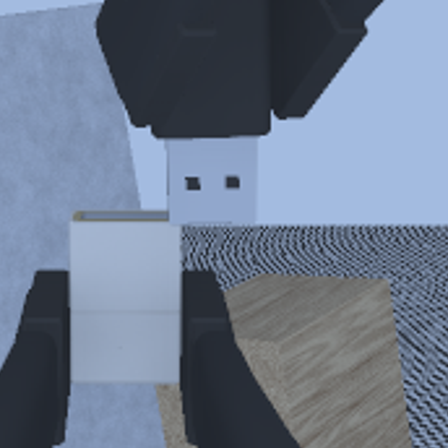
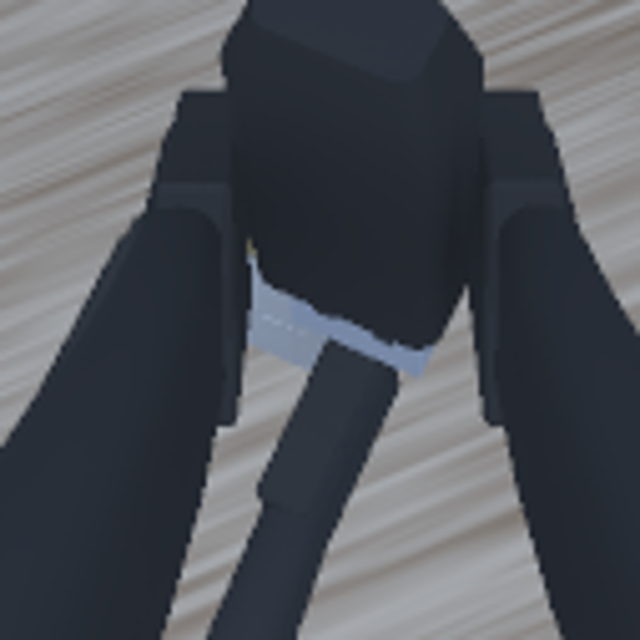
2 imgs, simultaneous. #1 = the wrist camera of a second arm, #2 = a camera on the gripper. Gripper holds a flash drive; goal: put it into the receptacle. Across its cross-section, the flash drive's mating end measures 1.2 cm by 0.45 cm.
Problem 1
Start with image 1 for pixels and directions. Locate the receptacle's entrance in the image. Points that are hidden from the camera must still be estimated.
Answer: (125, 215)
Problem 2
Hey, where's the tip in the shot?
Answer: (211, 221)
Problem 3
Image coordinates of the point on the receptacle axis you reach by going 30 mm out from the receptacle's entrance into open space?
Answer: (125, 3)
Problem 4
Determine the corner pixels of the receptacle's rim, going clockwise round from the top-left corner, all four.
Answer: (82, 212), (168, 212), (169, 219), (80, 219)
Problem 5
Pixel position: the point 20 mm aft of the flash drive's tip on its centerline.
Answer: (208, 75)
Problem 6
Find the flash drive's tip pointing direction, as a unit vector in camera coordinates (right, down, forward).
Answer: [0.04, 0.99, 0.16]
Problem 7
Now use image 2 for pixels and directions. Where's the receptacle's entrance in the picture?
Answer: (268, 218)
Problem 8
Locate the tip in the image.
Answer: (366, 327)
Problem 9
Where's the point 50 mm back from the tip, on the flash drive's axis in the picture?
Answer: (349, 25)
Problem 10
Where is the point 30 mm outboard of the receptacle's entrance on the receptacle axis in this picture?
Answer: (250, 58)
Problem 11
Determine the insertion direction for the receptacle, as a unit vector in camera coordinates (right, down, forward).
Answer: [-0.01, 0.49, 0.87]
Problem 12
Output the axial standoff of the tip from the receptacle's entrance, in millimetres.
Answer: 0.4 mm
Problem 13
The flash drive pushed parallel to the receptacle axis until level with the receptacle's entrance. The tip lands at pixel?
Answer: (366, 328)
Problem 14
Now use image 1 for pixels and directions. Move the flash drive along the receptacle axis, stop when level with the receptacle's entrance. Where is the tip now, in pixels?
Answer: (211, 223)
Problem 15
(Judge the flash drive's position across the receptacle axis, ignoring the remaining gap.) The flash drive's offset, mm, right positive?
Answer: 12.2 mm
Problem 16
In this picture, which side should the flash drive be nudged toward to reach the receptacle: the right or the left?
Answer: It should be nudged toward the left.
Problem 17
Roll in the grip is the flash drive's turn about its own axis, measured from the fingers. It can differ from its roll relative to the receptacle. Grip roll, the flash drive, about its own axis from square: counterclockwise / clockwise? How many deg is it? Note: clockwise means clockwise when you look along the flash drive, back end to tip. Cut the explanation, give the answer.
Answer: clockwise, 26°
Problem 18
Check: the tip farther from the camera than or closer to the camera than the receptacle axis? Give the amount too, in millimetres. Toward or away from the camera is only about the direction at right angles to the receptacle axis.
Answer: closer, 4.9 mm
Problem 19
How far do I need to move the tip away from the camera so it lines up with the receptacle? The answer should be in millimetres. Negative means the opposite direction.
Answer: +4.9
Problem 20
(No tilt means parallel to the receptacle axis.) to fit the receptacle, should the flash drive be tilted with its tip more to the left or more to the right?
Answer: left
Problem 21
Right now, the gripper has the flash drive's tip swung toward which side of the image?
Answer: Right
